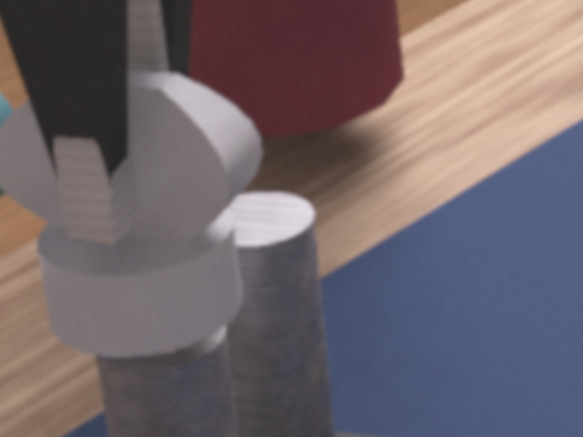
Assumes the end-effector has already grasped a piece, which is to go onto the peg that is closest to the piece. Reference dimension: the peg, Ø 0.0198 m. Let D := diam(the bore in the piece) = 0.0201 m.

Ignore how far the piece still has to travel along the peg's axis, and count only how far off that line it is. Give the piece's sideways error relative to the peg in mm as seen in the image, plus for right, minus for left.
-1.4 mm

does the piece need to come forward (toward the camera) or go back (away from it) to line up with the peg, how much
back, 2.8 mm
